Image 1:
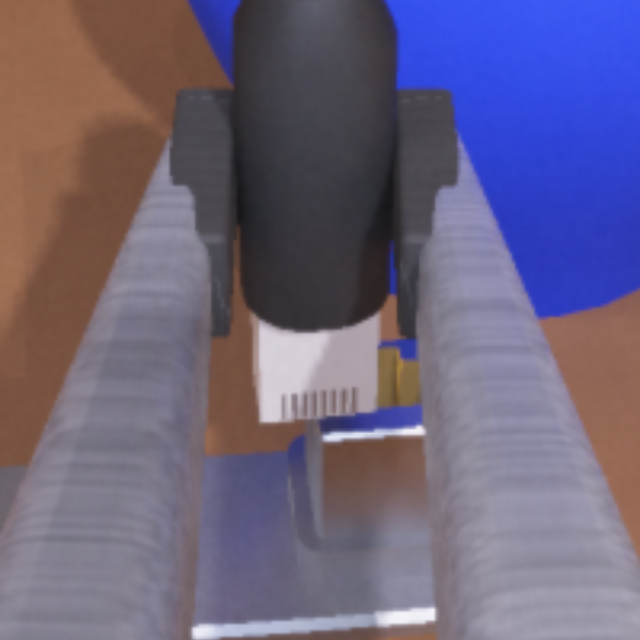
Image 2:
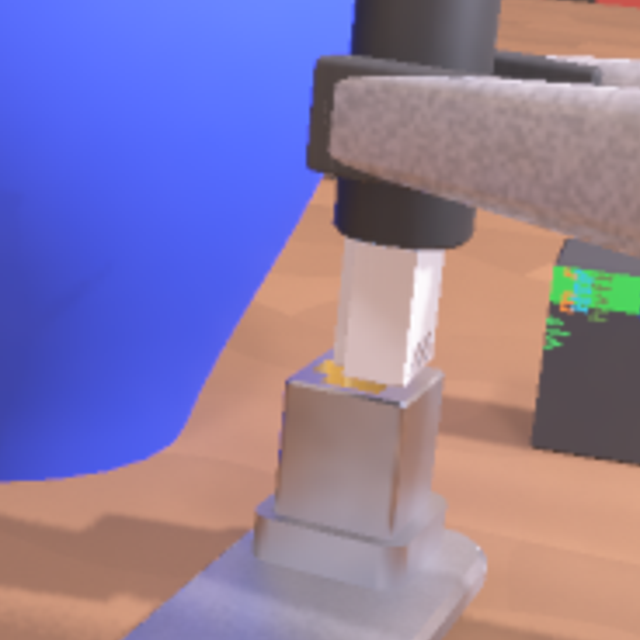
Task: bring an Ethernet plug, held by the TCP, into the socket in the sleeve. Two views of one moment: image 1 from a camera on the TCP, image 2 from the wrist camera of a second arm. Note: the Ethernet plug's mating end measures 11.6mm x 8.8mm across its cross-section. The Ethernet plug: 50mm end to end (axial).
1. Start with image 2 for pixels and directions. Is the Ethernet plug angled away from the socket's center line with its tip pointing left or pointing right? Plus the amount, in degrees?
0 degrees

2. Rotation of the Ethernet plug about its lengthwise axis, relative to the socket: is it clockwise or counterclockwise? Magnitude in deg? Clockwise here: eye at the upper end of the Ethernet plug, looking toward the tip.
counterclockwise, 3 degrees

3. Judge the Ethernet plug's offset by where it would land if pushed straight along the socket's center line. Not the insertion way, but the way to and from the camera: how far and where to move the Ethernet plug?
9 mm farther from the camera

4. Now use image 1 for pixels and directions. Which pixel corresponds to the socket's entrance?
(380, 384)

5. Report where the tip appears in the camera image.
(314, 396)

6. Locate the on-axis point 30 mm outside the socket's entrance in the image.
(388, 156)

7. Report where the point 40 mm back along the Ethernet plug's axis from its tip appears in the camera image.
(314, 67)

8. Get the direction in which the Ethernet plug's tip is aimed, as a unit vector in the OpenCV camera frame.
[-0.01, 0.84, 0.55]

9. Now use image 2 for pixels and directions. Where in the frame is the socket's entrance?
(366, 374)

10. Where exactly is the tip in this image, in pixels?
(388, 368)

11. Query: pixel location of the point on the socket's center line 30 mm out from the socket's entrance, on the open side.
(394, 112)

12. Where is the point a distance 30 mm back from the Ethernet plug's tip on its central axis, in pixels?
(418, 92)

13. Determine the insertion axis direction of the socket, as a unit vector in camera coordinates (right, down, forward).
[-0.08, 0.96, 0.28]

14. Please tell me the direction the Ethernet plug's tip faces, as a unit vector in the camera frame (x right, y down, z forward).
[-0.08, 0.96, 0.28]

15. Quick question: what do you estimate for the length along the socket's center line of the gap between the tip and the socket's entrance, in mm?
4 mm

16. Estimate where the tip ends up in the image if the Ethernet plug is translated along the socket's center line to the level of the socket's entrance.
(384, 400)

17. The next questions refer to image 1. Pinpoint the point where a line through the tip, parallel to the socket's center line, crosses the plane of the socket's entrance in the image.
(314, 421)
